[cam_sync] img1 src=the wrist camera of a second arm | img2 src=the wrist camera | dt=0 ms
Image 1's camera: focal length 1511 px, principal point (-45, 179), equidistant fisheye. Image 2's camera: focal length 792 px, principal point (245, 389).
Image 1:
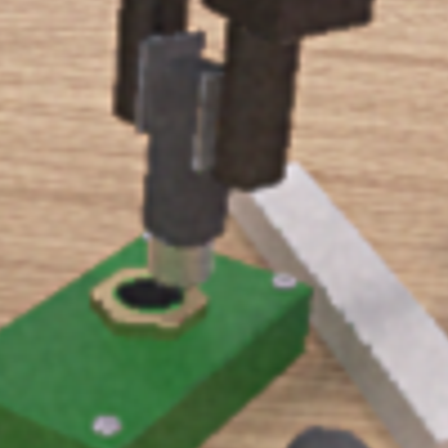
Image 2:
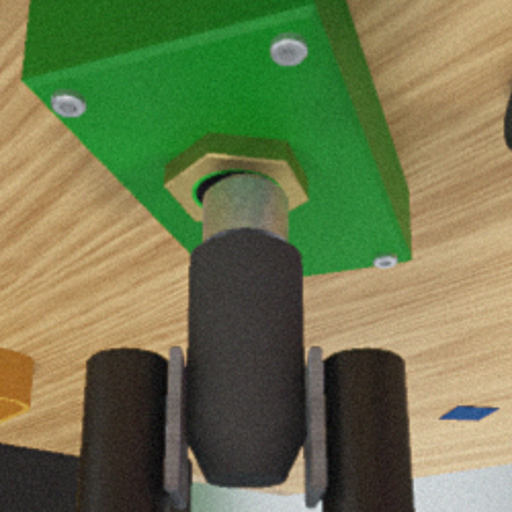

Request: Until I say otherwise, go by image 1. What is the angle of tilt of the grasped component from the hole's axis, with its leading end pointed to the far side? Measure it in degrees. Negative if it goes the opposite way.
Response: -0.4
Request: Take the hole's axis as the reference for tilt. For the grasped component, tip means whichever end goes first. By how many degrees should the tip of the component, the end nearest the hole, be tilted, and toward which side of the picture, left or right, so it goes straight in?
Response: 1.8° to the right
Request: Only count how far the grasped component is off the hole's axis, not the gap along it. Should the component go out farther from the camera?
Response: No
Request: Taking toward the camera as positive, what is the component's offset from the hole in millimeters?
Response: -2.9 mm
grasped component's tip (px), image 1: (178, 277)
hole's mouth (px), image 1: (149, 294)
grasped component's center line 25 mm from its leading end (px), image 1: (187, 180)
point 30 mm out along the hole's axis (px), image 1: (155, 177)
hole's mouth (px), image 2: (237, 194)
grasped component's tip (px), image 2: (245, 190)
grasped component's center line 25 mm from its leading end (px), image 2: (245, 320)
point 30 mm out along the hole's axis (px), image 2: (234, 346)
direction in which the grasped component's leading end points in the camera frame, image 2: [0.00, -0.95, 0.31]
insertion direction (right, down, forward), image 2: [0.01, -0.96, 0.29]
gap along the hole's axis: 3.2 mm
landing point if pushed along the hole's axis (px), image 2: (246, 174)
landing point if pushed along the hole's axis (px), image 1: (177, 289)
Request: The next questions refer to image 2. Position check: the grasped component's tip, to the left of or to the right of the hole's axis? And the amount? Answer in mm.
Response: right, 1.6 mm
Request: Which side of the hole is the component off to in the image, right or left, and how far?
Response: Right, 1.6 mm
